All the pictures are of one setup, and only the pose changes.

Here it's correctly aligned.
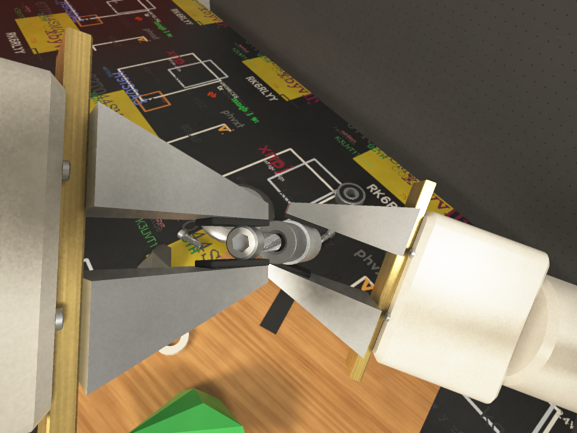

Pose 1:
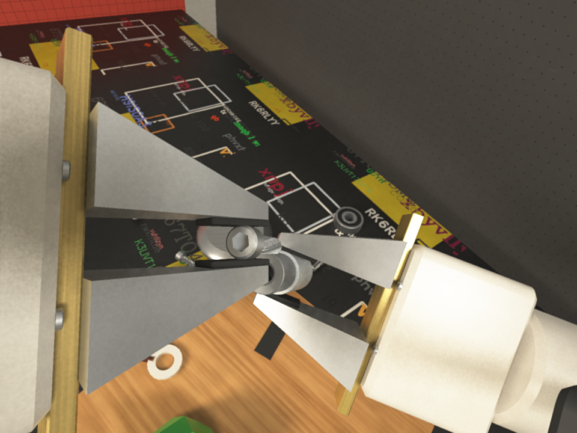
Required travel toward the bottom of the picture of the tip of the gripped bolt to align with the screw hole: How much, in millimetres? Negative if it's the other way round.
+12.4
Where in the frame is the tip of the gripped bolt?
(273, 246)
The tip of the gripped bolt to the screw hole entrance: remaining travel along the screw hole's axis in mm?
5.2 mm

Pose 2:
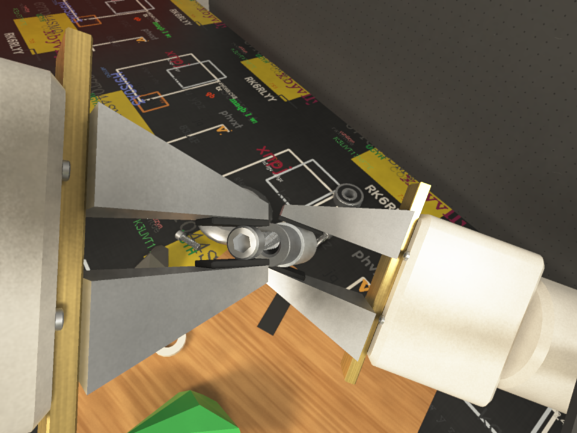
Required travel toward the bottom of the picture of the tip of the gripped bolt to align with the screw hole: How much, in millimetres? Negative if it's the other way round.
+2.2
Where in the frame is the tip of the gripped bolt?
(271, 240)
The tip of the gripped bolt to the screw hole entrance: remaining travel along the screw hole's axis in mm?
1.5 mm

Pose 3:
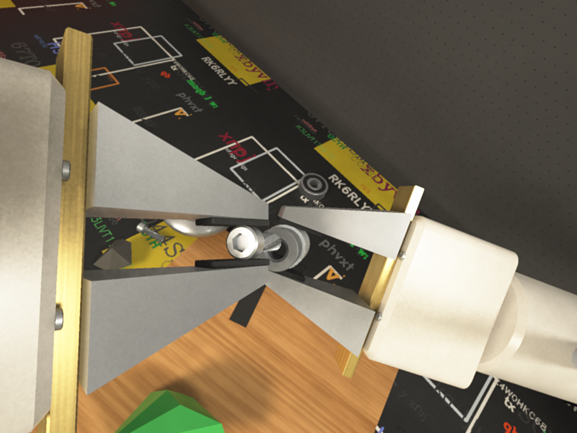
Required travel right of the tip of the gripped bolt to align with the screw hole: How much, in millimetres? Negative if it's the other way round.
+1.1
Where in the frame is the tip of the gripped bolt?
(273, 242)
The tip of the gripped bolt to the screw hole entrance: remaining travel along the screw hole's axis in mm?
Unclear from nearly end-on: probably 0 to 4 mm. A side view would help.

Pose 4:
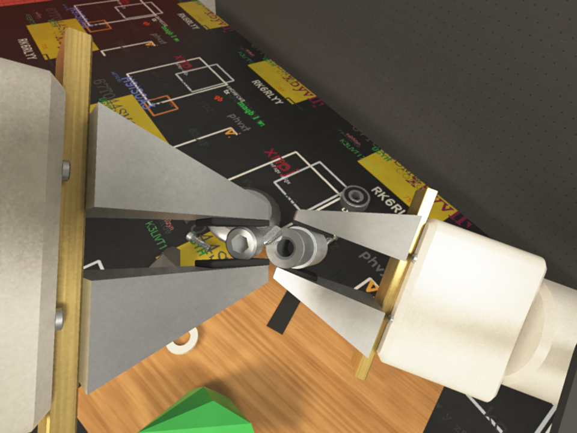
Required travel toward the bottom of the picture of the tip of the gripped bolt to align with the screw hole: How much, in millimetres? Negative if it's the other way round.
+6.7
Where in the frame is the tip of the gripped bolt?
(274, 233)
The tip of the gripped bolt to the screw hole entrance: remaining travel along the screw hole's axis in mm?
12.8 mm

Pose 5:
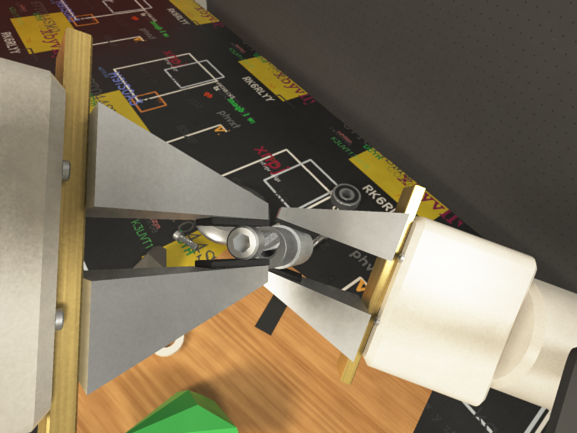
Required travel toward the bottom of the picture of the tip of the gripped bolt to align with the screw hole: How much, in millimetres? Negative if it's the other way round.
+3.0
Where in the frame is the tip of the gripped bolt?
(272, 240)
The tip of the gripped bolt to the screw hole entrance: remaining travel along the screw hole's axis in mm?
2.9 mm

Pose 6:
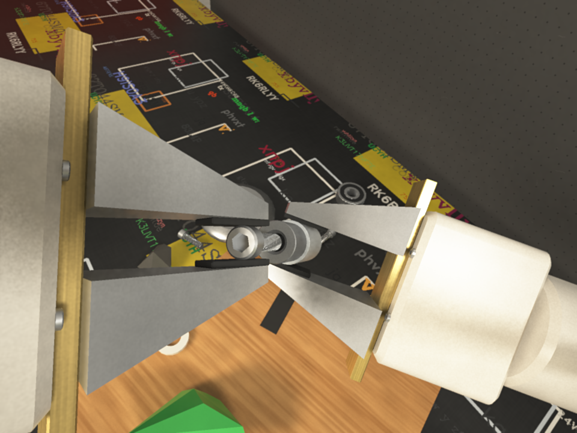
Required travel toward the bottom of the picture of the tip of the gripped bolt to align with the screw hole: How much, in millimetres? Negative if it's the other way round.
0.0
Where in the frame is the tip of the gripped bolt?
(273, 242)
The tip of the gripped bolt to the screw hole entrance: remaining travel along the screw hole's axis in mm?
1.7 mm

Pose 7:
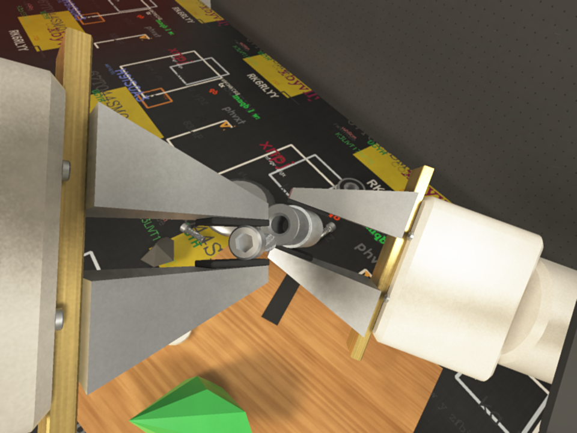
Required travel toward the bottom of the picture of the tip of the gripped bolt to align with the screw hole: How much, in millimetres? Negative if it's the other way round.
-8.7
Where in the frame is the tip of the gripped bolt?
(268, 242)
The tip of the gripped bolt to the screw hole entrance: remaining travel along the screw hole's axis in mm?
8.4 mm
